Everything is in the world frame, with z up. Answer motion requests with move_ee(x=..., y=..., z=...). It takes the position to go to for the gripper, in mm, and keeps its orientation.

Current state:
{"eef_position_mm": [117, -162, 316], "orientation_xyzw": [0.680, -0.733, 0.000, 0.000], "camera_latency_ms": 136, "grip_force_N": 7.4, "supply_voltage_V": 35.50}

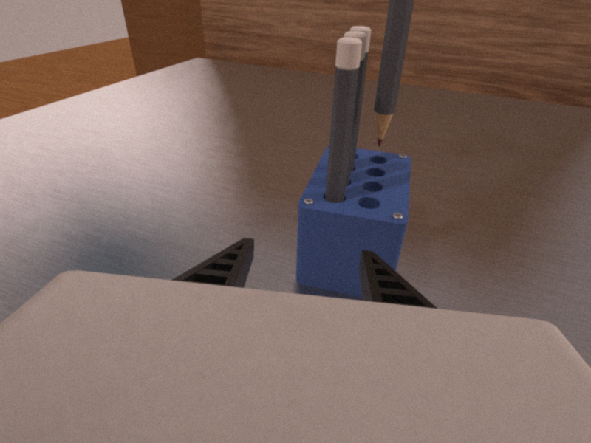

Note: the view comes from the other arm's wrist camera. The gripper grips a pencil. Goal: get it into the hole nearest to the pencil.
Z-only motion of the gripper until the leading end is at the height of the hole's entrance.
move_ee(x=117, y=-162, z=291)
